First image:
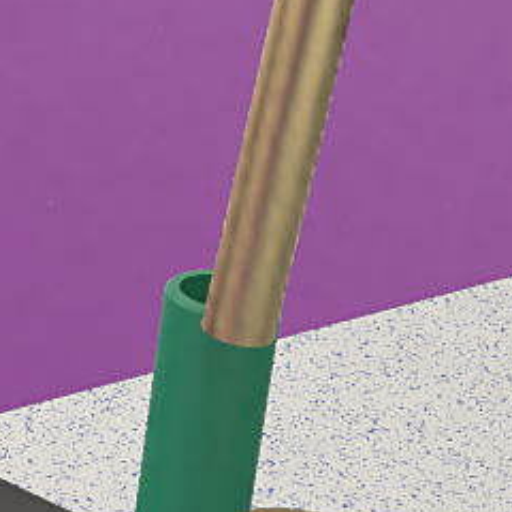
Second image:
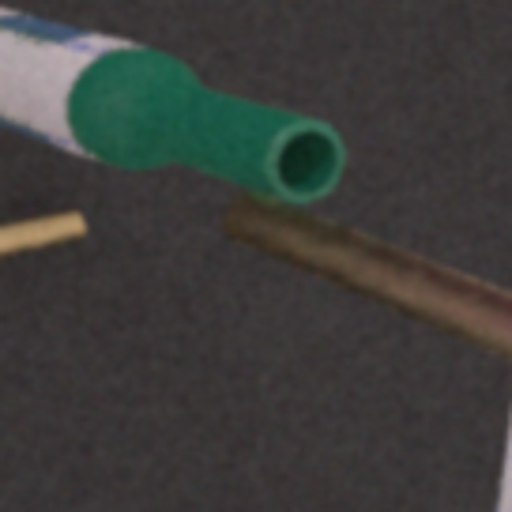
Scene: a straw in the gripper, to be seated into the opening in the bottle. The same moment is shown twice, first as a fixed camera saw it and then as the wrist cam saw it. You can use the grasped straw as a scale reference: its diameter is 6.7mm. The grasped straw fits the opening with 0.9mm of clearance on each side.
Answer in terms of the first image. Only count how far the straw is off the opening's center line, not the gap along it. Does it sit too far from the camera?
No.
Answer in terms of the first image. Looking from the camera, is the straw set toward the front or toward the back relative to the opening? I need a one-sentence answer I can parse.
It is set toward the front.
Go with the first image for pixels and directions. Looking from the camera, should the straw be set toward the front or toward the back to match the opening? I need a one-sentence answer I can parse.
It should be set toward the back.
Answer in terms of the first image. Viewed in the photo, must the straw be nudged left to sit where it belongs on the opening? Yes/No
Yes
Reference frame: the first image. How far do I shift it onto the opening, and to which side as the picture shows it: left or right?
2 mm to the left
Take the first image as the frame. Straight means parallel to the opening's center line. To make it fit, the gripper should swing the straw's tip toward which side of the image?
Right
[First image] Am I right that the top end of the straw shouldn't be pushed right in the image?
Yes
